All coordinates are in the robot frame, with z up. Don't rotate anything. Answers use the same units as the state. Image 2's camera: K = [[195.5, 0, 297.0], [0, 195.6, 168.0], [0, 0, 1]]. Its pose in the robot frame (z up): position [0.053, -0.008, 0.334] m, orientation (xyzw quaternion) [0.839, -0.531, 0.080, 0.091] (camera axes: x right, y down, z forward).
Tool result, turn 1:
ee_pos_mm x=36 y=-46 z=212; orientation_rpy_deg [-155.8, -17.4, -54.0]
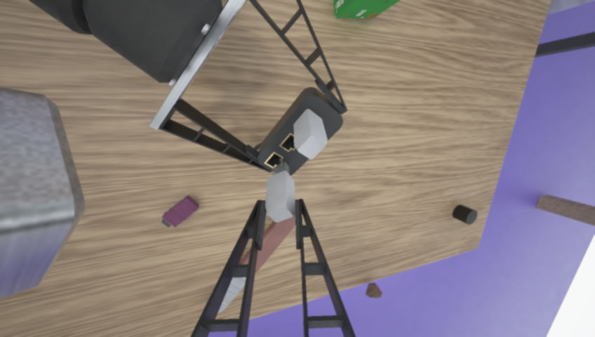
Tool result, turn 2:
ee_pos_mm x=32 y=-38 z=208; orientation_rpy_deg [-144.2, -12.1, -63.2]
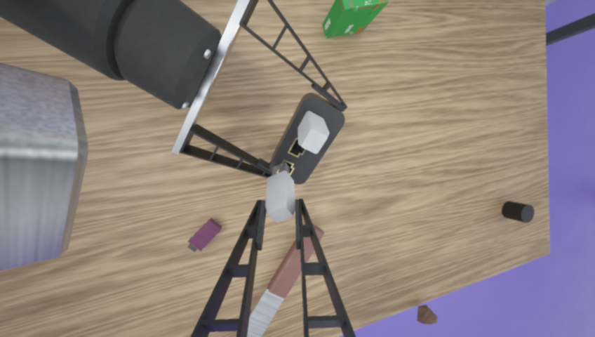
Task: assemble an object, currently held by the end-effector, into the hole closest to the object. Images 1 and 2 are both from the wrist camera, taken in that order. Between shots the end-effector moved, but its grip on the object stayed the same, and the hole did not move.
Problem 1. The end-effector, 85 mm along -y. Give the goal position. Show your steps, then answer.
Now at x=32 y=-38 z=208
Move by x=0 y=-85 z=0
x: 32 + 0 = 32
y: -38 - 85 = -123
z: 208 + 0 = 208
Answer: x=32 y=-123 z=208

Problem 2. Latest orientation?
[-144.2, -12.1, -63.2]
